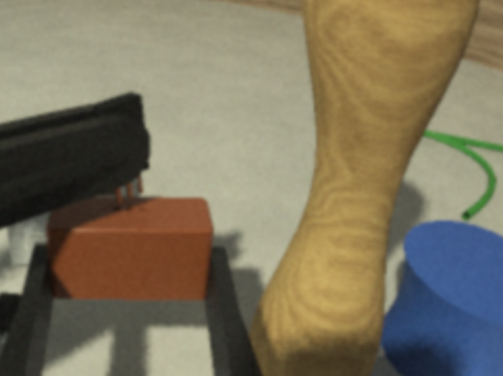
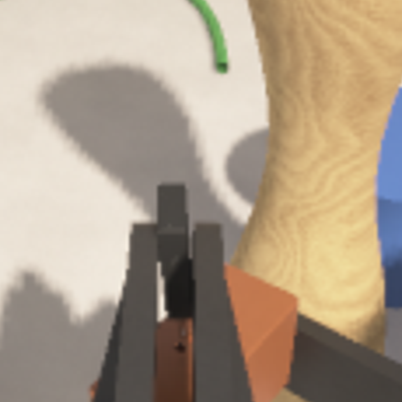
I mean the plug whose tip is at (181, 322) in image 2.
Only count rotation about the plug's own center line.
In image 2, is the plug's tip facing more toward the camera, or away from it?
away
